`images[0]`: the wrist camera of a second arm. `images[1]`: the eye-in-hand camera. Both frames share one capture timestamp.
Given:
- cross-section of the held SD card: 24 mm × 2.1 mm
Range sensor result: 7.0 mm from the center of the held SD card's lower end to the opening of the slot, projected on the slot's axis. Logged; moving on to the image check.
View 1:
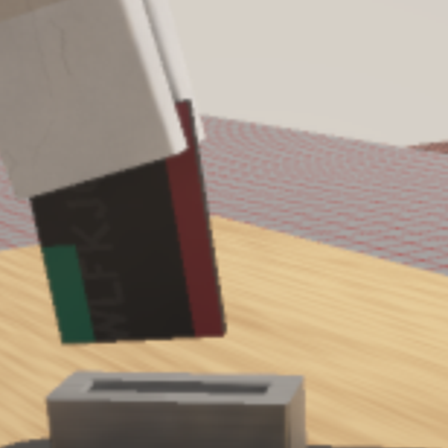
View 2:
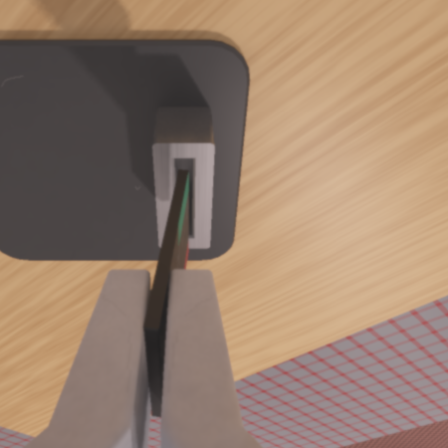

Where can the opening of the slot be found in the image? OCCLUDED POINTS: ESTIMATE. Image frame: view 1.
(175, 386)
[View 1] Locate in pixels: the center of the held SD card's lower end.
(143, 338)
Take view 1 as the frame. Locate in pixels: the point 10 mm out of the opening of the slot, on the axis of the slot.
(170, 318)
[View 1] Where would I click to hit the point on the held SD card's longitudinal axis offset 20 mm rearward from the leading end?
(117, 200)
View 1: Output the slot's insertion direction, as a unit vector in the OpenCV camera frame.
[0.05, 0.92, 0.39]
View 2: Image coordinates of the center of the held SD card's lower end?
(183, 212)
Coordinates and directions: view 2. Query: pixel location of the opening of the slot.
(184, 201)
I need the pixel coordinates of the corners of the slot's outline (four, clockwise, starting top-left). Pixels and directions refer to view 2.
(174, 159), (193, 159), (192, 237), (176, 237)
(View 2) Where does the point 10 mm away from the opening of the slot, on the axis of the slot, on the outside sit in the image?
(183, 236)
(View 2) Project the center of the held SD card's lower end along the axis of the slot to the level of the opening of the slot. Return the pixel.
(184, 188)
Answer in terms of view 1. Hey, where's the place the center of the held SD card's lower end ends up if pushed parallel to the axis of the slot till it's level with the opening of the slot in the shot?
(147, 386)
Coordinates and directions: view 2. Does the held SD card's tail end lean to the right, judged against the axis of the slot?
No
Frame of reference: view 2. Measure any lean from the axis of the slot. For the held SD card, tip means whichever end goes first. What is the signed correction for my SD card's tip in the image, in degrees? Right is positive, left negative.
-7°
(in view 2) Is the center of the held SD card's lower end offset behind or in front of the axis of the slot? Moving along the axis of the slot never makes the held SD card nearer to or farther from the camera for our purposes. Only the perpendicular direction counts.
In front
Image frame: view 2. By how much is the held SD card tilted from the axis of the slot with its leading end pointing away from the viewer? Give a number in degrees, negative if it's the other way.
3
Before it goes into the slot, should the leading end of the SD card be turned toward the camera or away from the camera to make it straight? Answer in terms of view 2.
toward
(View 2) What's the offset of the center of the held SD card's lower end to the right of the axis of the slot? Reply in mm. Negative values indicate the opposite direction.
0.0
